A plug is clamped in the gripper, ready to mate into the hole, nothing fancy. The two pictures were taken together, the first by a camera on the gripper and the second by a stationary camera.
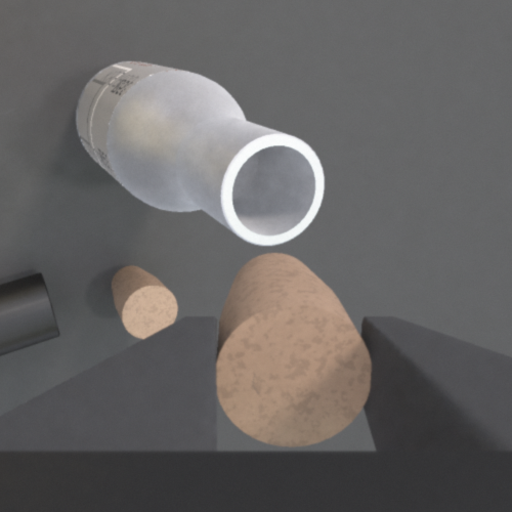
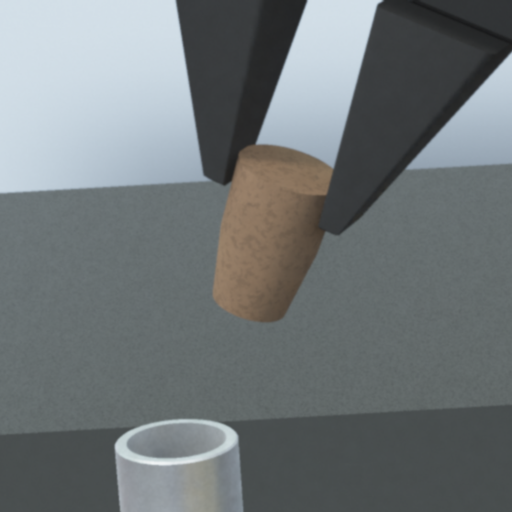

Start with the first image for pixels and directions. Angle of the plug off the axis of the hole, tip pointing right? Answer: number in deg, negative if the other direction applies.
+21.4

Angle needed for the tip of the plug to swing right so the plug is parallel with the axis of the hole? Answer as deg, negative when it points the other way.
-21.4
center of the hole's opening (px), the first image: (274, 191)
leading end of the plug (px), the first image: (273, 293)
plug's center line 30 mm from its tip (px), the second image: (287, 179)
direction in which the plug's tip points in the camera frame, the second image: [-0.28, 0.85, 0.44]
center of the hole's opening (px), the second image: (176, 440)
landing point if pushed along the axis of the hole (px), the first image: (219, 248)
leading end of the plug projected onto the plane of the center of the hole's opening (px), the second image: (257, 425)
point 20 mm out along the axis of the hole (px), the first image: (318, 213)
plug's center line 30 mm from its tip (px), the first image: (291, 369)
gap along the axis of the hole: 0.028 m
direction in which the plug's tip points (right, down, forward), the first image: [0.00, -0.24, 0.97]
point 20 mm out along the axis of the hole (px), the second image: (169, 352)
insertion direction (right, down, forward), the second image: [0.05, 0.95, 0.32]
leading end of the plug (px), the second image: (249, 302)

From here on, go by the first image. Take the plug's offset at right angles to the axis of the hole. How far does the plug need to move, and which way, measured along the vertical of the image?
12 mm toward the top

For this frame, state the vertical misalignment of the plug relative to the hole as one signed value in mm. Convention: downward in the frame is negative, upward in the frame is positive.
-12 mm

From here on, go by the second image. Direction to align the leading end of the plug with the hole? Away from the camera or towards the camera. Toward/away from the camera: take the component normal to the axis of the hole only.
towards

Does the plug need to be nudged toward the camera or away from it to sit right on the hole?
Toward it
